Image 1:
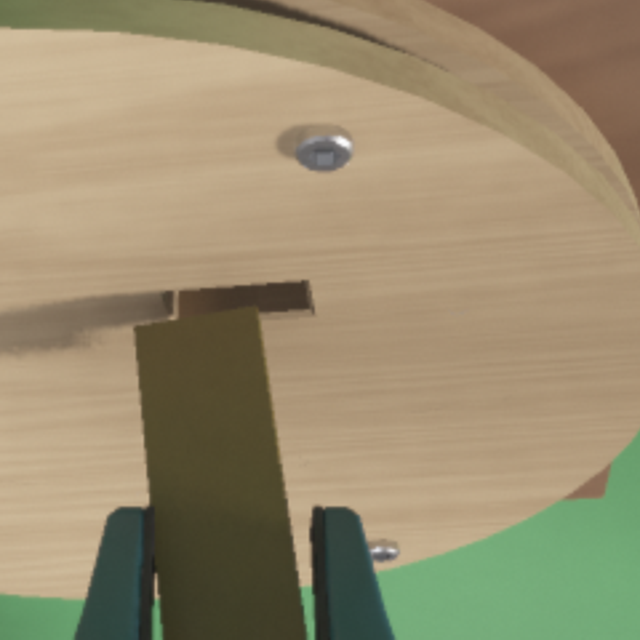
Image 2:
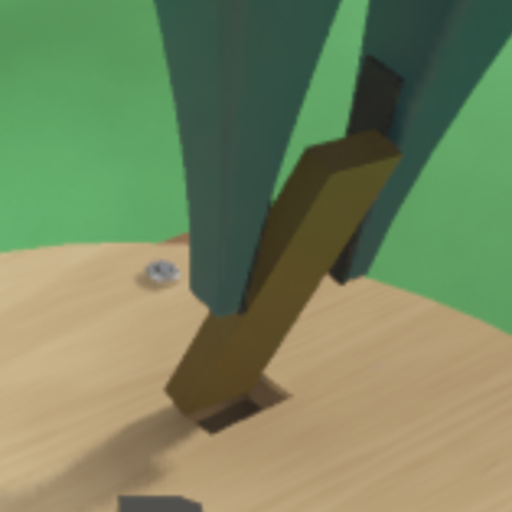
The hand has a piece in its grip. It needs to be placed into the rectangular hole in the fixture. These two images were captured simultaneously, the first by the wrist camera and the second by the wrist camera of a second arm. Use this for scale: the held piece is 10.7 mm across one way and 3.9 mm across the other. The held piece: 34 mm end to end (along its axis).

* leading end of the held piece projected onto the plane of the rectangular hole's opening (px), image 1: x=198, y=300
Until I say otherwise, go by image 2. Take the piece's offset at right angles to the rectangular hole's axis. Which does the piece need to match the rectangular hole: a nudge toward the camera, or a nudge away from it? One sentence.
It needs a nudge away from the camera.
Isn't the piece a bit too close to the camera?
Yes
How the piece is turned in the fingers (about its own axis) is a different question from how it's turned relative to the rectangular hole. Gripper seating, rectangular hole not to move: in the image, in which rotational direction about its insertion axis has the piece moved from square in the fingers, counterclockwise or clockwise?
Counterclockwise
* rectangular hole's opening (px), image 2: x=233, y=401
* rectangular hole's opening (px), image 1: x=239, y=304
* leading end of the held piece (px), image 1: x=197, y=322
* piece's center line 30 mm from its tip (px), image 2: x=334, y=184
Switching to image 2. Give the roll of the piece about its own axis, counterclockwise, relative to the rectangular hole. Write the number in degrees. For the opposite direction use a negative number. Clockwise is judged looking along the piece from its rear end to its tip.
-1
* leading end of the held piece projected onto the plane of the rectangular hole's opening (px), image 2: x=204, y=405
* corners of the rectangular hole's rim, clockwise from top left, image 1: x=166, y=294, x=304, y=283, x=310, y=314, x=177, y=324
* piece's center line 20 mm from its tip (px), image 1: x=228, y=575
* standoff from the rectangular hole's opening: 0.002 m
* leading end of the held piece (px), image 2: x=207, y=390
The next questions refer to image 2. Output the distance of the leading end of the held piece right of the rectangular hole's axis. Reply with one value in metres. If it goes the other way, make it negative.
-0.003
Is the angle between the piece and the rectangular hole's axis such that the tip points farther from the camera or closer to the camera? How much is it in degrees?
farther, 4 degrees
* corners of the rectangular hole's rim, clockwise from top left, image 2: x=178, y=406, x=255, y=371, x=288, y=396, x=211, y=432
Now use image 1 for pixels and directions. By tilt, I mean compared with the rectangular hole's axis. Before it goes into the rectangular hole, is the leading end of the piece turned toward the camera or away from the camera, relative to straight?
toward
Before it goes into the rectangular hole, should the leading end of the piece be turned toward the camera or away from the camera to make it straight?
away
